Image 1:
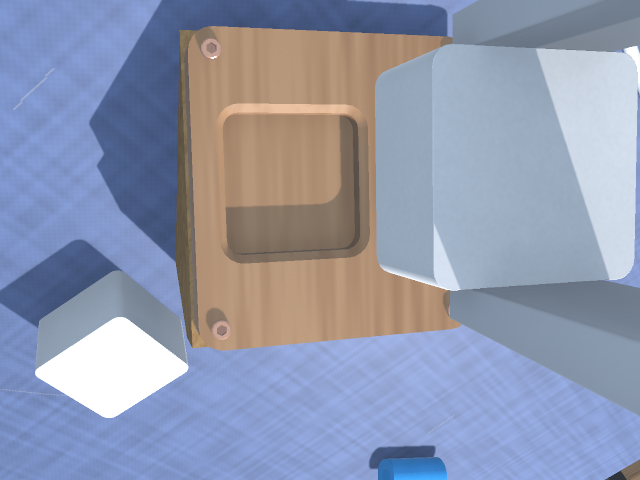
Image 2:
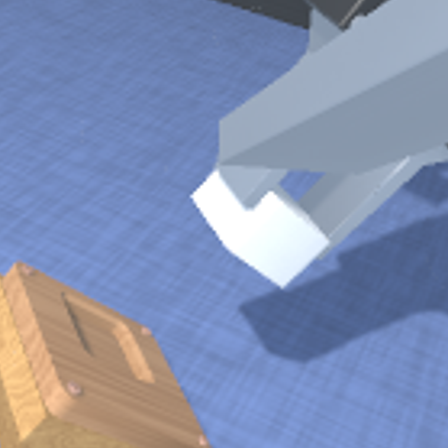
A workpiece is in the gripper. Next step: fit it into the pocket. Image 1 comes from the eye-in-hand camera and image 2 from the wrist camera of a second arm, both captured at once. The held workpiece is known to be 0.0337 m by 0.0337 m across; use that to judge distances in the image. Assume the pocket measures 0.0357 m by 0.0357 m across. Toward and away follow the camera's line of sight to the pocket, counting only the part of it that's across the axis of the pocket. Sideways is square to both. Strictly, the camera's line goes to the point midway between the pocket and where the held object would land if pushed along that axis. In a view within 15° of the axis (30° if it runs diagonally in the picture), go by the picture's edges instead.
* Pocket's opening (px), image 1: (295, 183)
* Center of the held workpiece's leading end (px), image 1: (466, 171)
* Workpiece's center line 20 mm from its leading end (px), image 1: (535, 168)
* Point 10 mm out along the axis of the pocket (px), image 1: (306, 182)
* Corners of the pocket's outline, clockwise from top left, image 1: (223, 111), (360, 112), (363, 249), (228, 256)
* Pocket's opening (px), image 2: (108, 337)
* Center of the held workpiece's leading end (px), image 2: (237, 242)
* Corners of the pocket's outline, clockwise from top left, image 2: (63, 292), (124, 324), (153, 382), (88, 353)
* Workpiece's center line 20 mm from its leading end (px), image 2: (280, 197)
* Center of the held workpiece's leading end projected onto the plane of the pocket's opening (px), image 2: (120, 362)
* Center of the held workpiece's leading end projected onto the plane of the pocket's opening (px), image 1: (347, 177)

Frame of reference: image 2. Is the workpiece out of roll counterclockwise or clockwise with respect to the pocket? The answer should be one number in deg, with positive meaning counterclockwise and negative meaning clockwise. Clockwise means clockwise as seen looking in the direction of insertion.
0

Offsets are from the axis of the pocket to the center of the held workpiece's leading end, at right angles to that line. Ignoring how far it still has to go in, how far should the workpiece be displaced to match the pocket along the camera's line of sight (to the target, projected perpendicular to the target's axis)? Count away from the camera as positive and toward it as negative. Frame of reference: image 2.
+9.5 mm

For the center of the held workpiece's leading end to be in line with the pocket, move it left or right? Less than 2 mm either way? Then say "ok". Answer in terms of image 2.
Left

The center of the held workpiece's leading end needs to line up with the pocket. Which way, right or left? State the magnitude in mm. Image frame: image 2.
Left, 10.3 mm

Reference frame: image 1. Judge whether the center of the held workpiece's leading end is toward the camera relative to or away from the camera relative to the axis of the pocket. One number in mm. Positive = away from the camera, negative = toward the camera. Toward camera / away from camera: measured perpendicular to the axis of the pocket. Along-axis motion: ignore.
14.0

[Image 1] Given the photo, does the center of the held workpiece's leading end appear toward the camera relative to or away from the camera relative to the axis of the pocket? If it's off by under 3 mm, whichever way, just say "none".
Away
